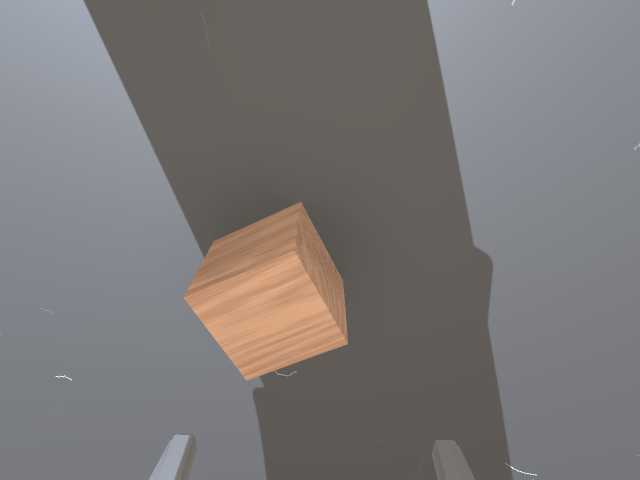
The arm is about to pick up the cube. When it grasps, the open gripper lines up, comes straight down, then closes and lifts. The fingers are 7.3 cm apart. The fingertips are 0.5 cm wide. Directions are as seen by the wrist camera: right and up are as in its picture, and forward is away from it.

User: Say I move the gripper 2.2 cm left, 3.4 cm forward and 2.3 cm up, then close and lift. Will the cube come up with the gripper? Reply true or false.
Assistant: false
